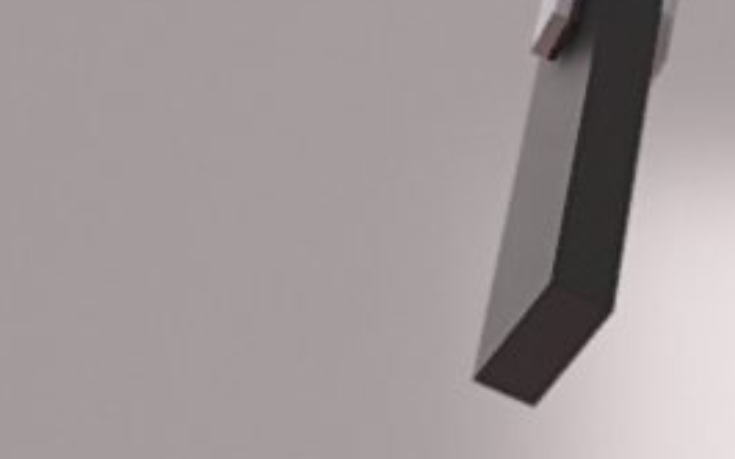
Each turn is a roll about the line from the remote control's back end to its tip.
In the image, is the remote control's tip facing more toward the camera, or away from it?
toward

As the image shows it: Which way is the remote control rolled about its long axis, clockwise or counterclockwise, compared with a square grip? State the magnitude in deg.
6° clockwise

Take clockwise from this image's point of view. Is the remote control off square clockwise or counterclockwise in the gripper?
clockwise
